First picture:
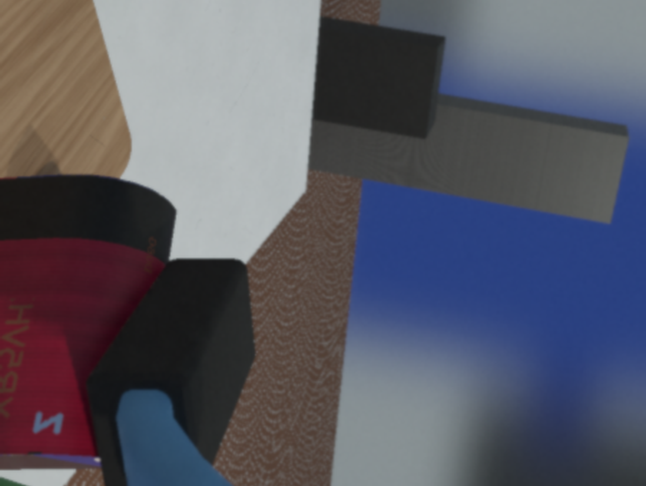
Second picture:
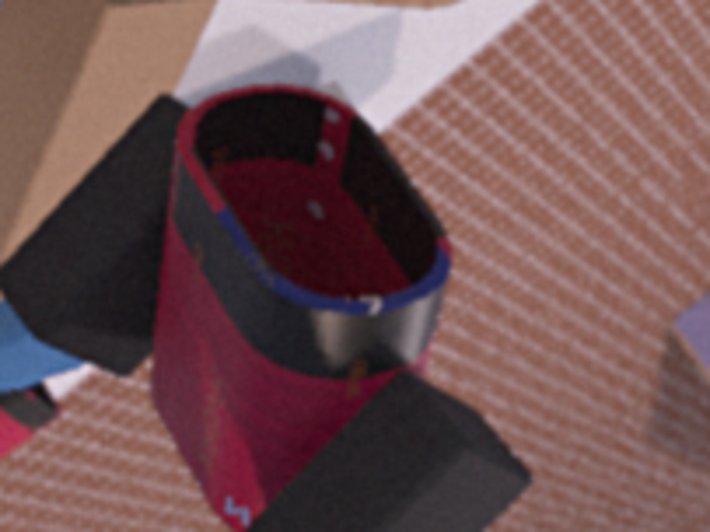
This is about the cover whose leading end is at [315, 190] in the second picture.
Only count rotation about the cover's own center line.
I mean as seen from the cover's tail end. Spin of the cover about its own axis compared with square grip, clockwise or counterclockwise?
counterclockwise
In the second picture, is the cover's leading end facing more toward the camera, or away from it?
toward
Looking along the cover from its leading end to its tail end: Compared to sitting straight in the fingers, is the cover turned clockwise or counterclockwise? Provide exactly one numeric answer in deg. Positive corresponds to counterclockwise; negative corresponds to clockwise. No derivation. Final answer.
-7
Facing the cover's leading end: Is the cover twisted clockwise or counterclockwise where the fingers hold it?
clockwise
